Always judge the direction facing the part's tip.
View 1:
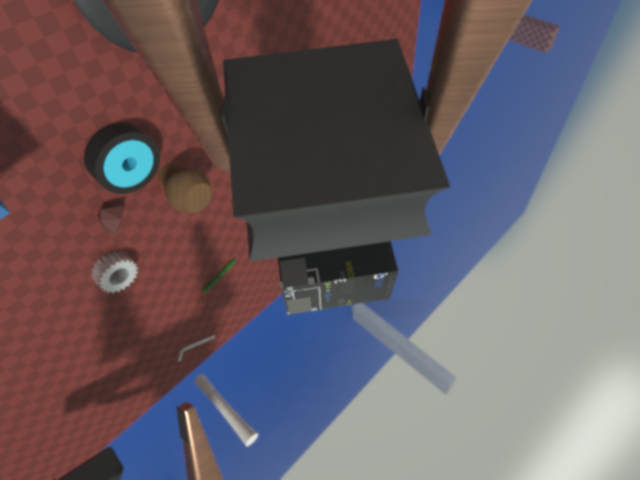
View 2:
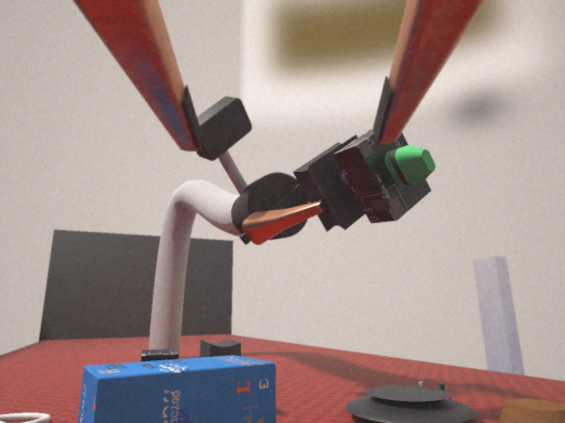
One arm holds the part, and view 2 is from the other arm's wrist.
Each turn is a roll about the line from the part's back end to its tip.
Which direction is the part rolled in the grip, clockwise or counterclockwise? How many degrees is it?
7° clockwise
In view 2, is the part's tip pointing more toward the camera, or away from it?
toward
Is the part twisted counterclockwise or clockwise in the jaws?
clockwise
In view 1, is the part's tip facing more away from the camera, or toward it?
away
